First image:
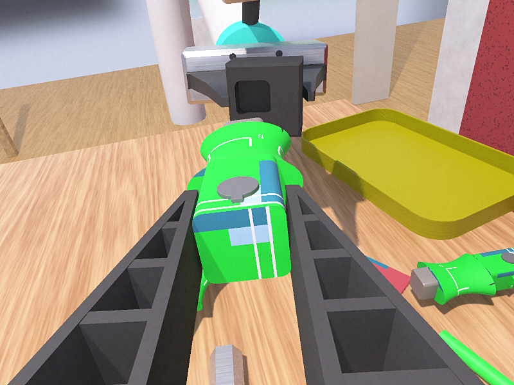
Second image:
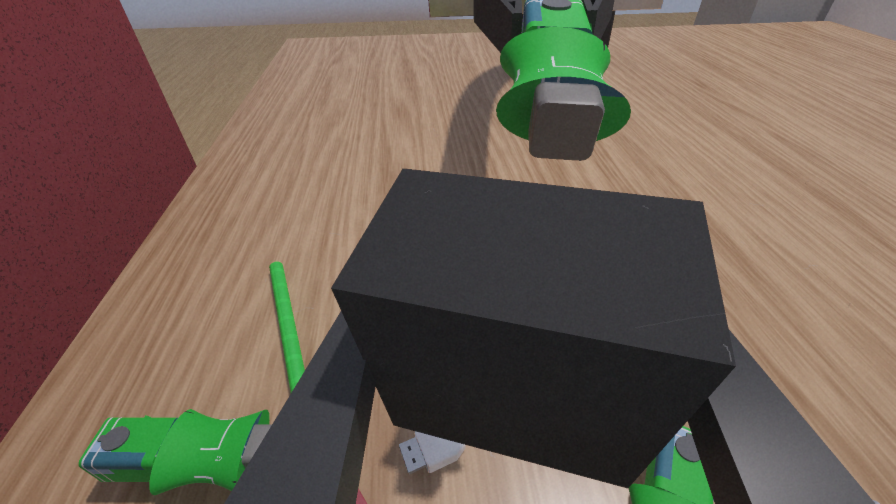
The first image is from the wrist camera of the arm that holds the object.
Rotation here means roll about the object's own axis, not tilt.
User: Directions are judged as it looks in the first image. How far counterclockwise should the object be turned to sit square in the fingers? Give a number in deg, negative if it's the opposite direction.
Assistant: -4
